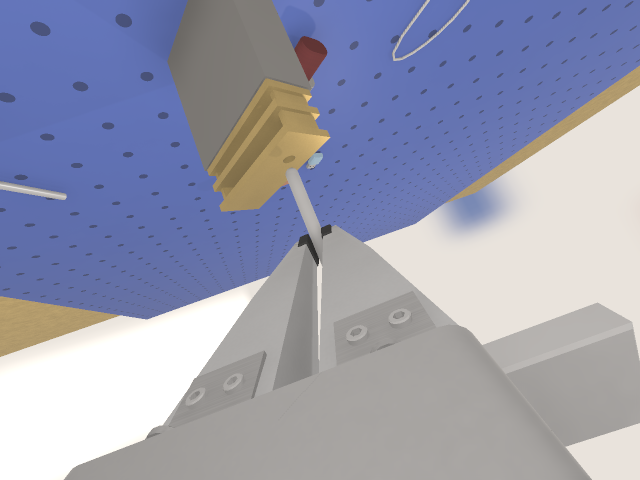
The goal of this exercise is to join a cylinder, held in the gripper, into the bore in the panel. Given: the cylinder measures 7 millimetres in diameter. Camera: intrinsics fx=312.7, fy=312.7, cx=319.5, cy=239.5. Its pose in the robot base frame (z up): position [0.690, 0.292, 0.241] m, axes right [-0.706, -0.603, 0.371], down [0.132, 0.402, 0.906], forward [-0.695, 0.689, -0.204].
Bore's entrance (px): (289,159)
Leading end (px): (289,168)
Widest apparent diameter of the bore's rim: 13 px
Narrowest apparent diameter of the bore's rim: 6 px
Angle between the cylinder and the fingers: 63 degrees
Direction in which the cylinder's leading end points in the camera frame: [-0.37, -0.91, 0.20]
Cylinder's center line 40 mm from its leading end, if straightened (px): (317,235)
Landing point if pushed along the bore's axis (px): (286,160)
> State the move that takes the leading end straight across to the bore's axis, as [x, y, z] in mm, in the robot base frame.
[-1.5, -0.8, 0.0]
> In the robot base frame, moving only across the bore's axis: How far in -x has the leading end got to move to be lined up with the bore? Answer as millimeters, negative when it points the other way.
1.5
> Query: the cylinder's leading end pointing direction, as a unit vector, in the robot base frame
[0.00, 0.00, -1.00]
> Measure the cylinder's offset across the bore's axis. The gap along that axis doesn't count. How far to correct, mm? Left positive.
-1.6 mm
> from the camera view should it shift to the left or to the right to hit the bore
to the right
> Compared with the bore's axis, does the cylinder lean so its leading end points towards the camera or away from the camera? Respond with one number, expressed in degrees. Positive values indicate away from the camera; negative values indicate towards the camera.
0
